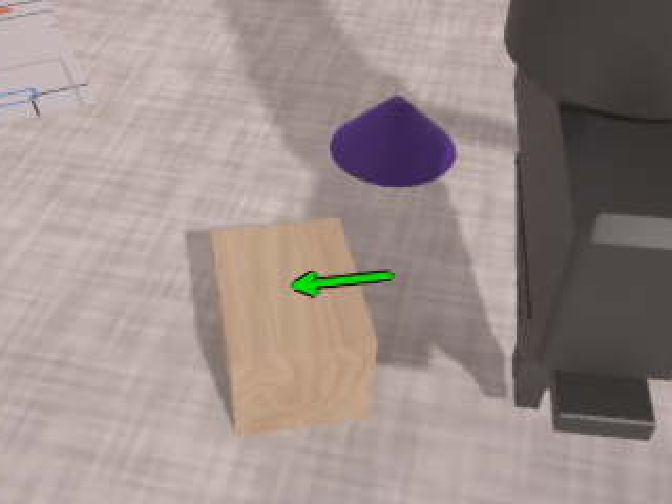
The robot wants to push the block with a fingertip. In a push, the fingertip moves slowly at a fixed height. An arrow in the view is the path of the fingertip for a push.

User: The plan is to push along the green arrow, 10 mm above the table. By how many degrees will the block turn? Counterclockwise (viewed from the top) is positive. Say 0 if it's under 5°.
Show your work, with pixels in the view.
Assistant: The push goes from (388, 275) to (296, 285).
In the view, it goes mostly left.
The center of mass is at (289, 324). Projected to the push's height, it's at (289, 340).
The push's line passes above the center of mass.
Pushing left, above the center of mass, turns it counterclockwise.
Answer: 29
